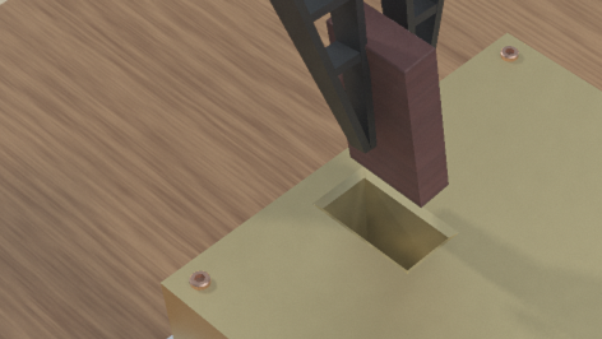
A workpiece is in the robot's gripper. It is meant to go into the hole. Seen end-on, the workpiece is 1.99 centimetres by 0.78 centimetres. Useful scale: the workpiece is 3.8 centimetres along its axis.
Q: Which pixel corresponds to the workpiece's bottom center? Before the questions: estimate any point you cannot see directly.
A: (399, 171)
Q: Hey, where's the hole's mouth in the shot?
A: (385, 218)
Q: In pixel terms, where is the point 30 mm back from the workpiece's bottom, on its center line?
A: (384, 65)
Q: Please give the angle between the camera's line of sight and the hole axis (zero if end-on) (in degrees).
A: 42°
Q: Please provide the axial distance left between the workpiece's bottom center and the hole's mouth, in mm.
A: 10.8 mm
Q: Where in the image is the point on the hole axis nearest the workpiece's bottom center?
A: (384, 181)
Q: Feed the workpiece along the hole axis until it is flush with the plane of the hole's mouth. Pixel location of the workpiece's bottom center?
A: (399, 208)
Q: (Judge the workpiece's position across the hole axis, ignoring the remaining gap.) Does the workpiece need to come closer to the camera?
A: Yes.
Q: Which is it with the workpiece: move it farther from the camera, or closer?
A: Move it closer to the camera, 2.6 mm.
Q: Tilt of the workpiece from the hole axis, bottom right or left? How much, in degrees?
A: right, 4°
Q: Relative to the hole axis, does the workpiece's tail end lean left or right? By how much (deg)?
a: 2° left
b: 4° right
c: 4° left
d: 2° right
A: c
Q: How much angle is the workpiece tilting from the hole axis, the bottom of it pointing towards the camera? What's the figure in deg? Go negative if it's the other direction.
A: -4
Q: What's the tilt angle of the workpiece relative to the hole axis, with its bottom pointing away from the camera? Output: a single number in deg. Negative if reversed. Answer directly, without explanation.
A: +4
